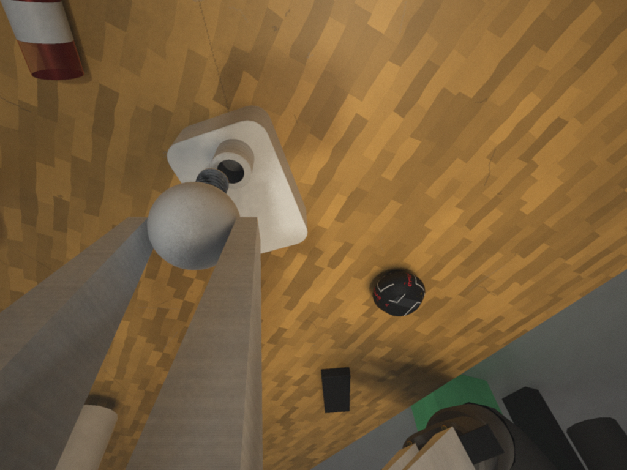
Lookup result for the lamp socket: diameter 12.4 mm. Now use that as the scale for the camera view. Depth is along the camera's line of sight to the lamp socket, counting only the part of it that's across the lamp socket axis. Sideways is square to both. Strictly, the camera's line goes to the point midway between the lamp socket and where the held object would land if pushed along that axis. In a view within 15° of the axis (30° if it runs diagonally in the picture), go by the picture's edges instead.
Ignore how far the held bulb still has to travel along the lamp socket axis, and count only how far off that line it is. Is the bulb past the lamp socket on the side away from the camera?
No
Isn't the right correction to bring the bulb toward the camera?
No
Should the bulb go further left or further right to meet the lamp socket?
right
